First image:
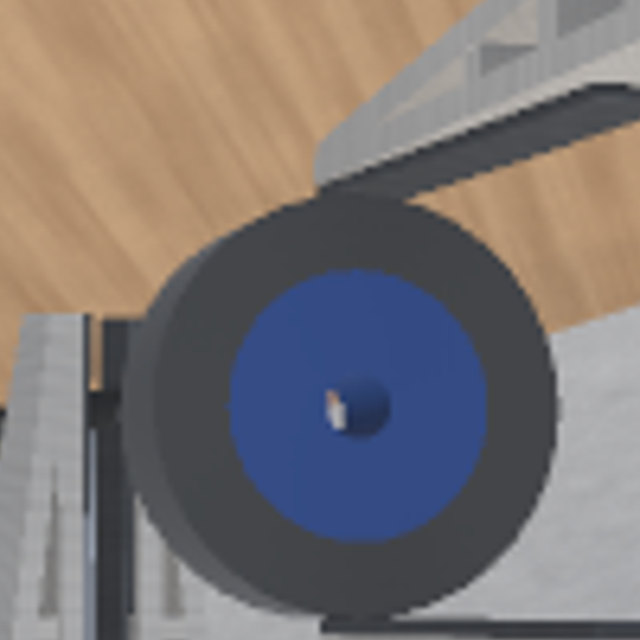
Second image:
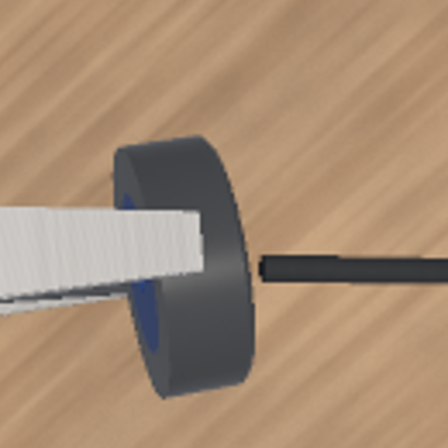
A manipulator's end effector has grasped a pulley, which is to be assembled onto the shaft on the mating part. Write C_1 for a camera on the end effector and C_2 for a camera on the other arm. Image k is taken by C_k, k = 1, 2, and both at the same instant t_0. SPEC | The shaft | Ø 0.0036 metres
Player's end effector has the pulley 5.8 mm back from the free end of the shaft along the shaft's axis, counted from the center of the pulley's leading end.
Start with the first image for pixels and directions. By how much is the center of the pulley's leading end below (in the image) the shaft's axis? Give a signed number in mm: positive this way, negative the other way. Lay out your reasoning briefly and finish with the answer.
Leading end at (313, 416), shaft at (270, 381)
Gap along the axis ≈ 5.8 mm
Pushed straight on, it lands at (278, 421)
Its miss has a component of 40.6 px down in the image
Scale that way ≈ 12.51 px/mm
Offset = 40.6 / 12.51 = 3.2 mm
Answer: 3.2
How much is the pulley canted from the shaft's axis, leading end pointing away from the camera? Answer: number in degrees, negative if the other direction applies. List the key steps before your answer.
Leading end at (313, 416)
10 mm back along its center line: (356, 406)
If it were straight, that would be at (379, 407)
The difference has a component of 21.0 px towards the camera
At about 11.72 px/mm, that's 21.0 / 11.72 = 1.8 mm
Its rear end leans asin(1.8 / 10) = 10° that way, so its leading end points away from the camera
Answer: 10
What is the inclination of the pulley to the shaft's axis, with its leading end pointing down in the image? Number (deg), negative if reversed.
2
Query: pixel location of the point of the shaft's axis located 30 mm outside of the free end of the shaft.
(475, 347)
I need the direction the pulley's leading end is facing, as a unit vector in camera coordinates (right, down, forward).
[-0.20, 0.01, 0.98]
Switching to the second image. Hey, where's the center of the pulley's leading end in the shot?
(222, 260)
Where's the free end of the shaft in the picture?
(261, 268)
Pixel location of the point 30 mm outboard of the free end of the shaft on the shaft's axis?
(26, 263)
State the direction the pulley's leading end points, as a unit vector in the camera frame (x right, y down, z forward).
[0.96, -0.18, 0.22]
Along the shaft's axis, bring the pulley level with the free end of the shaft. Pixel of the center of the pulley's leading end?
(267, 261)
